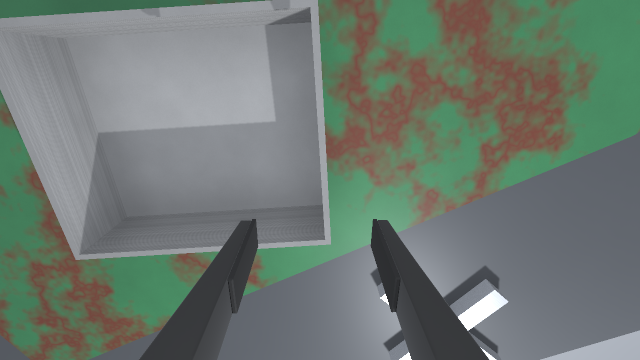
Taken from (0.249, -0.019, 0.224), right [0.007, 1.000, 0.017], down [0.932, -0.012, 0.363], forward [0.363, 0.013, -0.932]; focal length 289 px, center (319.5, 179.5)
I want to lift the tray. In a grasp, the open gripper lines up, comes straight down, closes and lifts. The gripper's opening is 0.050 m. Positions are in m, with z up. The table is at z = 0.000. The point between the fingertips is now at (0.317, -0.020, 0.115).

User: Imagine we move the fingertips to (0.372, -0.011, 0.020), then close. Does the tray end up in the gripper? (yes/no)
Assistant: no

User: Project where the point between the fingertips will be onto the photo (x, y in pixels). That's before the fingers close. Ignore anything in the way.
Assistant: (327, 229)

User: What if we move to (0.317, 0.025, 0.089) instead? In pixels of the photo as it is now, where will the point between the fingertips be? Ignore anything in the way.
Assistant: (401, 204)

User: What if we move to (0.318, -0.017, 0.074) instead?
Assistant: (320, 196)

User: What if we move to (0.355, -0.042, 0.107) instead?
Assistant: (272, 289)

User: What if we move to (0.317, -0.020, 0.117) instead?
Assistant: (314, 235)

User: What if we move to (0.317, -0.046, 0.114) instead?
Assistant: (255, 232)

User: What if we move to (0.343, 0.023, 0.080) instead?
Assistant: (388, 238)

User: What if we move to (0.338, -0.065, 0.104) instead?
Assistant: (224, 259)
